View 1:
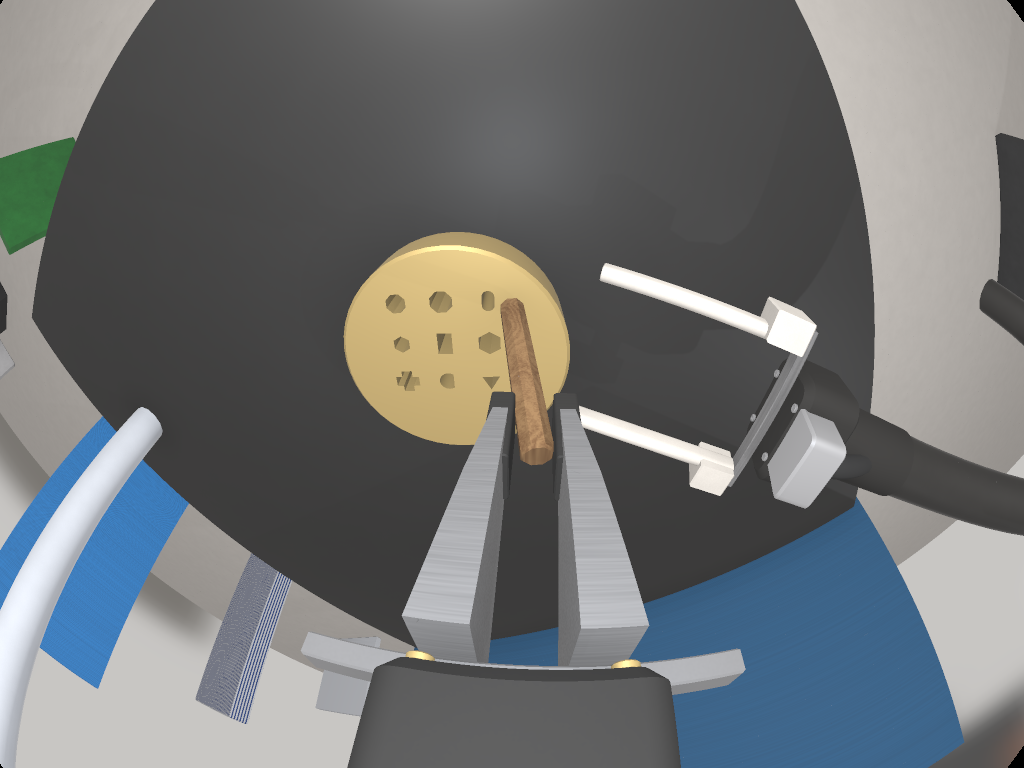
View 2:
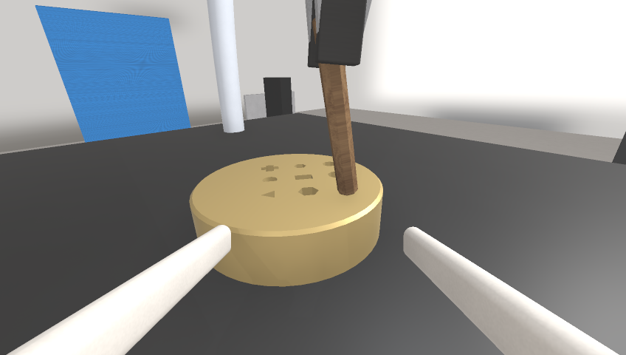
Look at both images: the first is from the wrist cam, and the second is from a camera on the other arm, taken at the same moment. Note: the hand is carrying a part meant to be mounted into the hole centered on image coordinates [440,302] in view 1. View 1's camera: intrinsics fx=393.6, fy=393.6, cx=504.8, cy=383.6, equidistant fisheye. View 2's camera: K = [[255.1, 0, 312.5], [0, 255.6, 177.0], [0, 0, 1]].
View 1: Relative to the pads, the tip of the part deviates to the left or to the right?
Left
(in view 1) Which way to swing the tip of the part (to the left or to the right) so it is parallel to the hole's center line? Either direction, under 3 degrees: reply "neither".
Right
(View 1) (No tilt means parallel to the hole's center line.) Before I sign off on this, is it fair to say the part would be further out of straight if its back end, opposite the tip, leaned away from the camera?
Yes
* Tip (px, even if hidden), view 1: (511, 307)
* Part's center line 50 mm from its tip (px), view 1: (523, 371)
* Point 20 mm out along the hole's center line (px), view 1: (433, 318)
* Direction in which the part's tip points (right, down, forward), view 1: [-0.08, -0.69, 0.72]
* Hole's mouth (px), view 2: (336, 174)
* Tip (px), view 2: (347, 190)
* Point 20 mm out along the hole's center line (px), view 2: (336, 149)
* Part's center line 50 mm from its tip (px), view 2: (337, 111)
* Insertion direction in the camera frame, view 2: [0.02, 0.93, 0.38]
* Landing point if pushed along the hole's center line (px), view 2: (347, 196)
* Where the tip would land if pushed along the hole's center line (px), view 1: (511, 304)
